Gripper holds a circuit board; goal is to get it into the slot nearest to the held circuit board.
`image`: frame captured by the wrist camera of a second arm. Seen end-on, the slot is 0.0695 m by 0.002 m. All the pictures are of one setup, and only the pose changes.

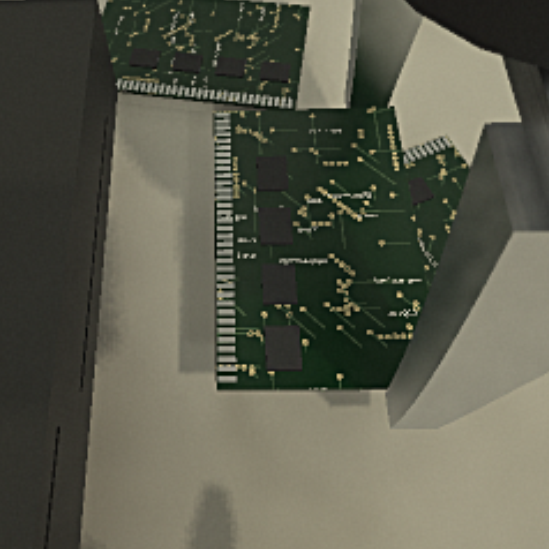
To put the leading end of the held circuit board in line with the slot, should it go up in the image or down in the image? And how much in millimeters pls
0.0 mm
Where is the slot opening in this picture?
[95, 237]
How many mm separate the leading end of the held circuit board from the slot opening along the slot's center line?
27.1 mm

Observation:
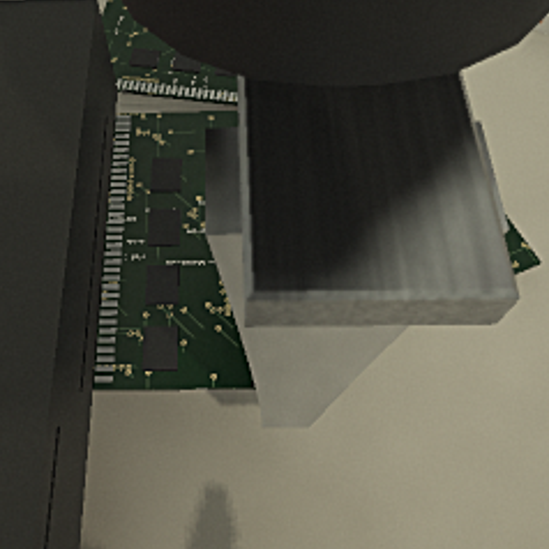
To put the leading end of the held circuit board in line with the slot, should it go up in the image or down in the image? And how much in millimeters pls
0.2 mm down
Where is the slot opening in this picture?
[95, 237]
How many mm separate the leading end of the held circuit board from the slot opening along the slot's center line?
2.3 mm

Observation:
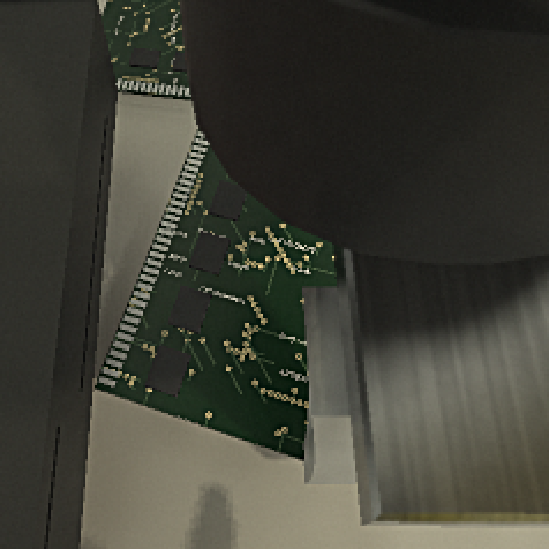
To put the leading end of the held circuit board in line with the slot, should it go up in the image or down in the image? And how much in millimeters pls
1.7 mm up
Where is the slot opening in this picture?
[95, 237]
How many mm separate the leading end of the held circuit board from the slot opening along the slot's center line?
12.6 mm

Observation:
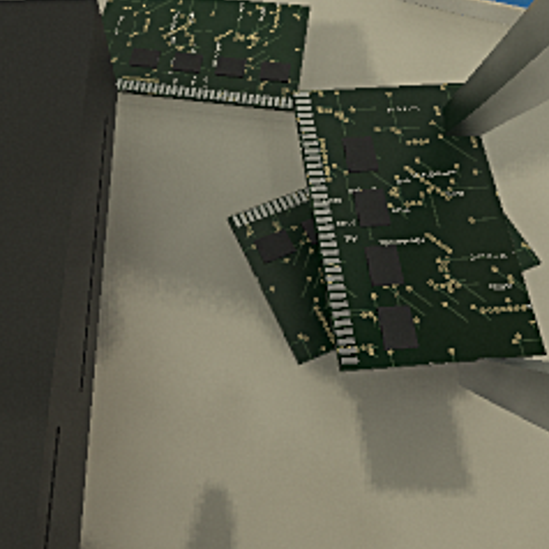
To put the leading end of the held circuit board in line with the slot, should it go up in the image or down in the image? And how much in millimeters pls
3.2 mm down
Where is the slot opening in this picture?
[95, 237]
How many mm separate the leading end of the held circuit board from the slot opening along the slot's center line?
49.8 mm

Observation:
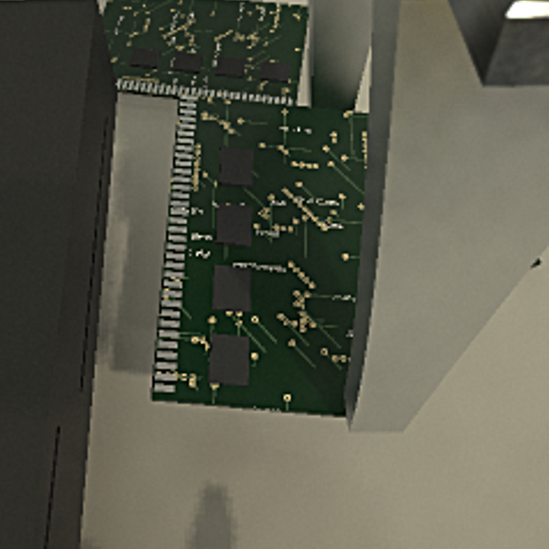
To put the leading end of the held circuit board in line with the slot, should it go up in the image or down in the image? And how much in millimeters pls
1.9 mm down
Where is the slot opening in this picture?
[95, 237]
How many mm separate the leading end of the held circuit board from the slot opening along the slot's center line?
17.7 mm

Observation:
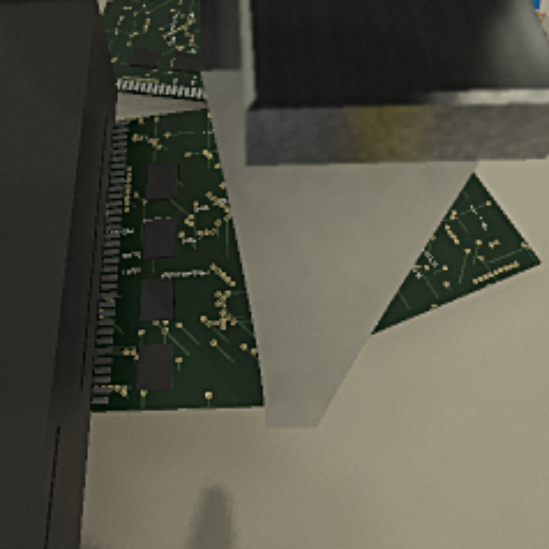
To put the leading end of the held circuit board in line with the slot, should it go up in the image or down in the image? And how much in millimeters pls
3.2 mm up
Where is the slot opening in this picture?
[95, 237]
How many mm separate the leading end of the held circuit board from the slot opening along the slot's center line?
2.3 mm

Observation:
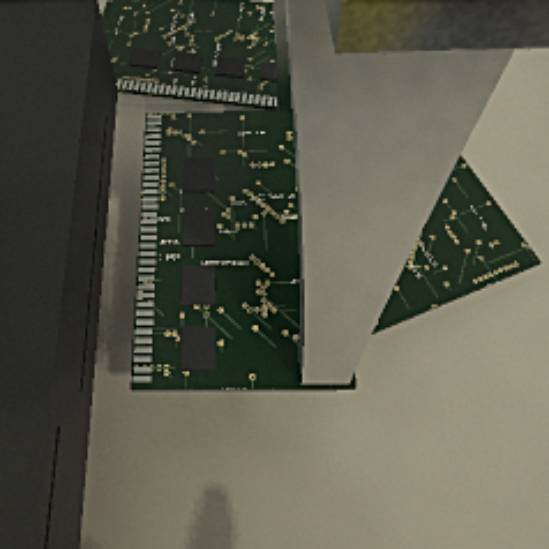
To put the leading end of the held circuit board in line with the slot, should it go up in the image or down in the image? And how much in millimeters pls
0.0 mm
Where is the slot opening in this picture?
[95, 237]
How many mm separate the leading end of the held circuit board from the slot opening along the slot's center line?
10.0 mm
